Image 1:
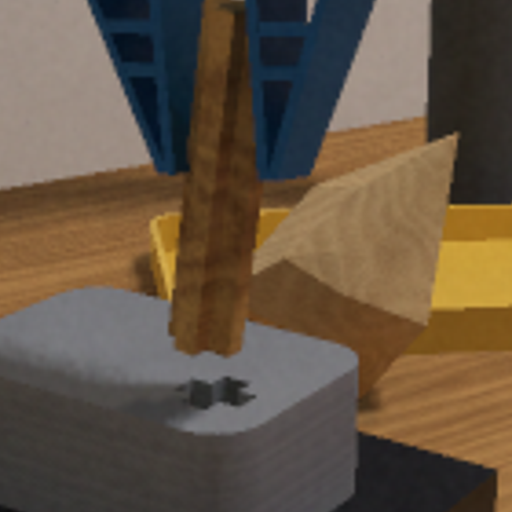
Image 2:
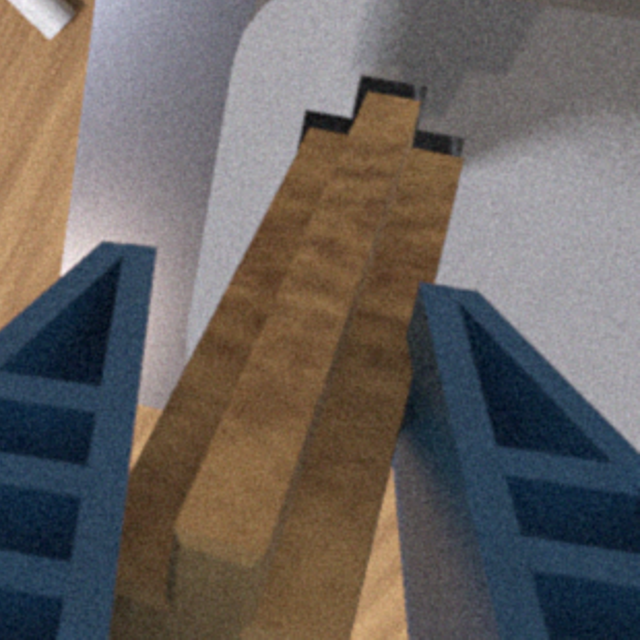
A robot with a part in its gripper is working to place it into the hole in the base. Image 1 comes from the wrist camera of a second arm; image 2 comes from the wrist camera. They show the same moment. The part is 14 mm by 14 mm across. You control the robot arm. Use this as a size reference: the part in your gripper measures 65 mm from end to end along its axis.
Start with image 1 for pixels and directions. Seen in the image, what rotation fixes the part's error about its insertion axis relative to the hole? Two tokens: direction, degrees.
clockwise 2
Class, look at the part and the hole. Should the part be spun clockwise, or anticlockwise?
clockwise
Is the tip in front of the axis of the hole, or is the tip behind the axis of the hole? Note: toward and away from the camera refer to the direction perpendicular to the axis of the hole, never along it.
in front
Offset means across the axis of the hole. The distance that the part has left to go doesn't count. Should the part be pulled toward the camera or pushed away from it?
pushed
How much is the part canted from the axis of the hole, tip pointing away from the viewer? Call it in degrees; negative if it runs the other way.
1
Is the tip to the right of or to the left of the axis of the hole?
left
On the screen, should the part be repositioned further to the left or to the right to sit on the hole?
It should be repositioned further to the right.
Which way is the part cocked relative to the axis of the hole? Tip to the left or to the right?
left
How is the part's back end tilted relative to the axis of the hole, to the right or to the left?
right
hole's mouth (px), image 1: (215, 392)
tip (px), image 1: (204, 344)
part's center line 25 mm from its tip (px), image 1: (219, 221)
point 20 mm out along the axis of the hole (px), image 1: (213, 297)
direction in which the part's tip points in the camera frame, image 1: [-0.17, 0.86, 0.48]
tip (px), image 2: (382, 162)
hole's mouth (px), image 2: (377, 152)
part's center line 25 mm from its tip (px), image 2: (334, 289)
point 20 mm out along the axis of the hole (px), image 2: (374, 234)
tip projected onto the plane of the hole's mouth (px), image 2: (383, 121)
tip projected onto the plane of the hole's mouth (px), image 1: (205, 398)
